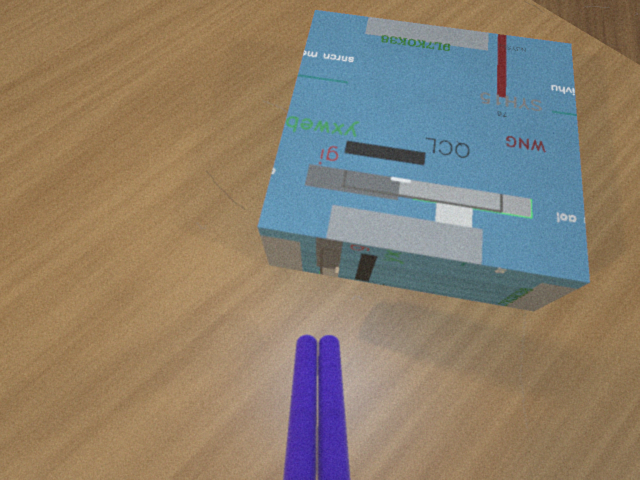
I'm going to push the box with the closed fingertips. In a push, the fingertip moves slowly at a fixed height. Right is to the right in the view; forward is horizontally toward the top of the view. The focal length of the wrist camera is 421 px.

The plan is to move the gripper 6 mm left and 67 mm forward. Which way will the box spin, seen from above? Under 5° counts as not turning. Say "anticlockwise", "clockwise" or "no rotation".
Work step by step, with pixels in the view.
The push goes from [317, 350] to [297, 129].
In the view, it goes mostly up.
The center of mass is at [420, 154]. Projected to the push's height, it's at [423, 145].
The push's line passes left of the center of mass.
Pushing up, left of the center of mass, turns it clockwise.
Answer: clockwise
